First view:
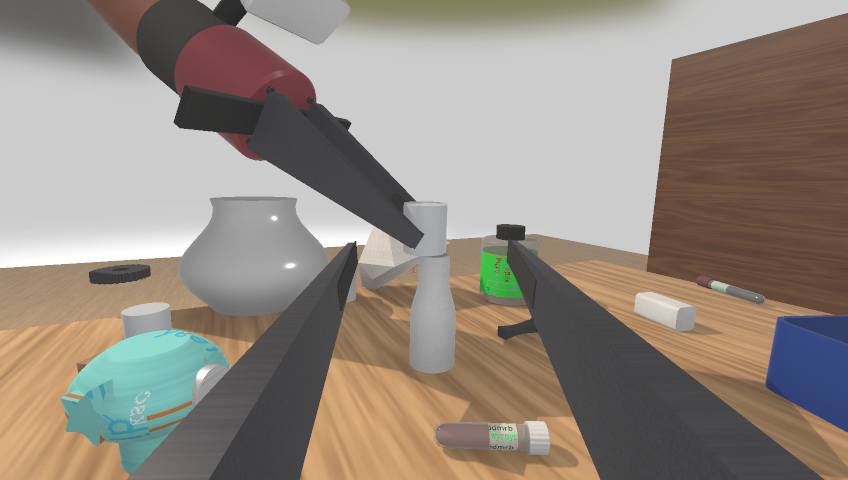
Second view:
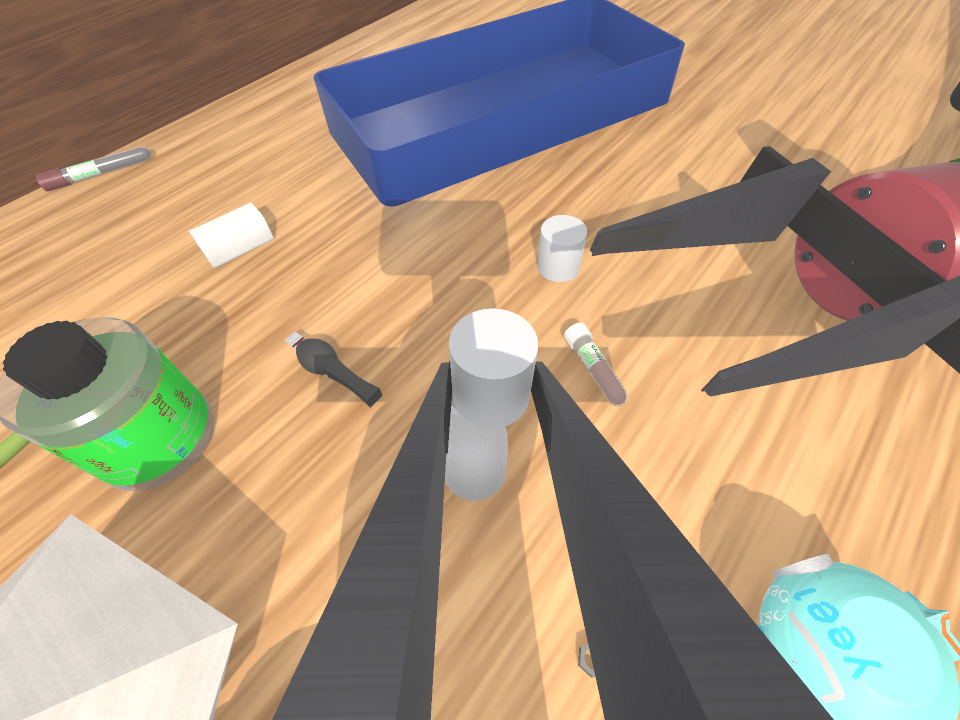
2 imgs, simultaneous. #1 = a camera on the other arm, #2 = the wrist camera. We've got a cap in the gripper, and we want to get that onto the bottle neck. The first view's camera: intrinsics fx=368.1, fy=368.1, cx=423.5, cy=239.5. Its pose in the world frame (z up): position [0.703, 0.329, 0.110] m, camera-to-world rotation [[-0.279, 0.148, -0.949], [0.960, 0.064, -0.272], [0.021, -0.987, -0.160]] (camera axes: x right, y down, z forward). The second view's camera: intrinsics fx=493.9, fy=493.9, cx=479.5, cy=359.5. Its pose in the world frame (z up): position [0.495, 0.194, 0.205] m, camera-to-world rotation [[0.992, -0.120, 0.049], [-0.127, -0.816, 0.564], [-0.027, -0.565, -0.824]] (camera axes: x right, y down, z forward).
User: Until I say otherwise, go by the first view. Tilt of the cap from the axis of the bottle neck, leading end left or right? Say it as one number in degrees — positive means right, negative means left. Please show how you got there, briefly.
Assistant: Leading end at (424, 251)
20 mm back along its center line: (425, 216)
If it were straight, that would be at (425, 216)
The difference has a component of 0.2 px right
At about 1.79 px/mm, that's 0.2 / 1.79 = 0.1 mm
Its tail end leans asin(0.1 / 20) = 0° that way
Final answer: 0

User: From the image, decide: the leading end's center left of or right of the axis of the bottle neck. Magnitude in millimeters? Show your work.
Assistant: Leading end at (424, 251), bottle neck at (434, 254)
Gap along the axis ≈ 2.6 mm
Pushed straight on, it lands at (424, 255)
Its miss has a component of 10.2 px left
Scale that way ≈ 1.73 px/mm
Offset = 10.2 / 1.73 = 5.9 mm
Final answer: 5.9 mm left

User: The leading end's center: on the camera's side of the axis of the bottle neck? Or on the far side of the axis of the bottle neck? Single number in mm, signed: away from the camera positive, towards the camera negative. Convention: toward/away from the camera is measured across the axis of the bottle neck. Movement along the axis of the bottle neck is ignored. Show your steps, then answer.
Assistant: The first view: leading end at (424, 251), bottle neck at (434, 254)
The second view: leading end at (491, 394), bottle neck at (467, 390)
Let g be the gap along the axis, d the offset away from the first view's camera, and s the offset to the right in the first view
s ≈ -5.9 mm
In the first view it looks 1.4 mm out along the axis: 0.98 g + 0.2 d = 1.4
In the second view it looks 7.2 mm across the axis (right is positive): -0.96 d - 0.29 s = 7.2
Solving: g = 2.6 mm, d = -5.7 mm
Final answer: -5.7
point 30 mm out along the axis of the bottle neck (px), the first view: (435, 202)
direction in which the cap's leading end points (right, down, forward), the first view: [-0.03, 0.98, 0.20]
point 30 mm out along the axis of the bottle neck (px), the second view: (462, 334)
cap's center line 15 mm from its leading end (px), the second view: (492, 367)
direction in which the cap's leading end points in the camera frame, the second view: [-0.01, 0.58, 0.81]
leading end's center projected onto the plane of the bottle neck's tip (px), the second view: (491, 398)

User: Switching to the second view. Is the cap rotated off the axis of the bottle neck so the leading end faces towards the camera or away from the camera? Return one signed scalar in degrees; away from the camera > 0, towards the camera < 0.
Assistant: -1

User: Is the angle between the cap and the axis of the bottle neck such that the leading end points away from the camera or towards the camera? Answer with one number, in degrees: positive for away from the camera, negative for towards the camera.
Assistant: -1
